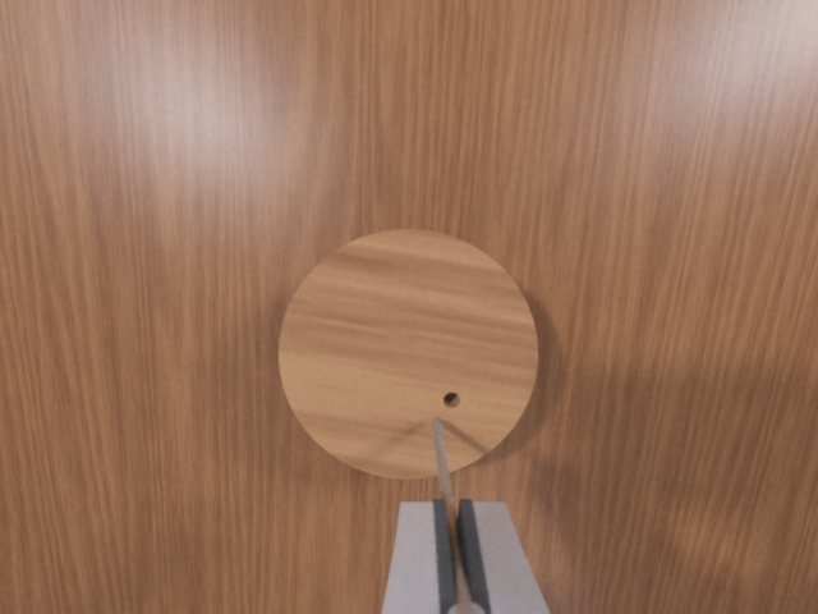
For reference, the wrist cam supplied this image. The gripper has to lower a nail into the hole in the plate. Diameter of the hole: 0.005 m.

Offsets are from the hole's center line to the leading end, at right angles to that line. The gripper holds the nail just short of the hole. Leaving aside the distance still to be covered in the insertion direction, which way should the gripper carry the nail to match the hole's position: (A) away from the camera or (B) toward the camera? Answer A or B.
B

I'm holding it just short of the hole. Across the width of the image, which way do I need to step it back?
To the right.

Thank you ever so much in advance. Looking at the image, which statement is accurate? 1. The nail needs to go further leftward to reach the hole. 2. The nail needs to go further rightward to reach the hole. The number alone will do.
2
